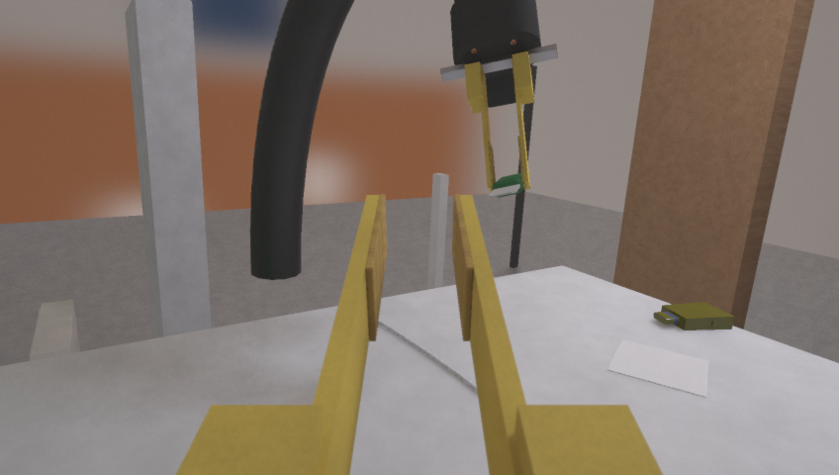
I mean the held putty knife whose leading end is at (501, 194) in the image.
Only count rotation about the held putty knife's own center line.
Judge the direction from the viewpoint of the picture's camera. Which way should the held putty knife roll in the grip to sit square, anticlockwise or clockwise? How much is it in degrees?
clockwise, 4°

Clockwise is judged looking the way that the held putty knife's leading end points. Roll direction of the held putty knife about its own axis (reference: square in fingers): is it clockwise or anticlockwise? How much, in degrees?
clockwise, 4°
